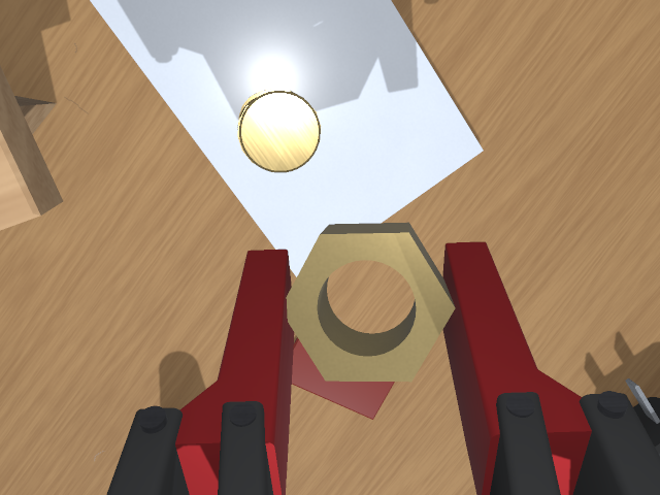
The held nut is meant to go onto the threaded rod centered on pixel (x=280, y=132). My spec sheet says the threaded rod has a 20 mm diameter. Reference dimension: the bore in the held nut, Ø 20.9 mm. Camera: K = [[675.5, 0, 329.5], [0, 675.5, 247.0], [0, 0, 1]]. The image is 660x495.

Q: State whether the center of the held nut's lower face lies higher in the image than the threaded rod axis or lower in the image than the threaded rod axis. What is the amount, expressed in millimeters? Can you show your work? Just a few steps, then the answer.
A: Leading end at (370, 290), threaded rod at (280, 132)
Gap along the axis ≈ 10.9 mm
Pushed straight on, it lands at (362, 278)
Its miss has a component of 147.4 px down in the image
Scale that way ≈ 4.06 px/mm
Offset = 147.4 / 4.06 = 36.3 mm
So: lower, 36.3 mm
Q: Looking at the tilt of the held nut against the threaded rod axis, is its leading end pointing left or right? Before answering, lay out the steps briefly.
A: Leading end at (370, 290)
10 mm back along its center line: (368, 300)
If it were straight, that would be at (379, 303)
The difference has a component of 10.8 px left
At about 4.46 px/mm, that's 10.8 / 4.46 = 2.4 mm
Its tail end leans asin(2.4 / 10) = 14° that way, so its leading end points right
So: right
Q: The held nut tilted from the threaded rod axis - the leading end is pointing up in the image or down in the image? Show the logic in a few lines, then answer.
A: Leading end at (370, 290)
10 mm back along its center line: (368, 300)
If it were straight, that would be at (379, 303)
The difference has a component of 2.9 px up in the image
At about 4.32 px/mm, that's 2.9 / 4.32 = 0.7 mm
Its tail end leans asin(0.7 / 10) = 4° that way, so its leading end points down in the image
So: down
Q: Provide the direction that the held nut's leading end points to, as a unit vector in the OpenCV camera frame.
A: [0.12, -0.16, 0.98]
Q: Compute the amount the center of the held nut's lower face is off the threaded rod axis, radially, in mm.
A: 41.5 mm
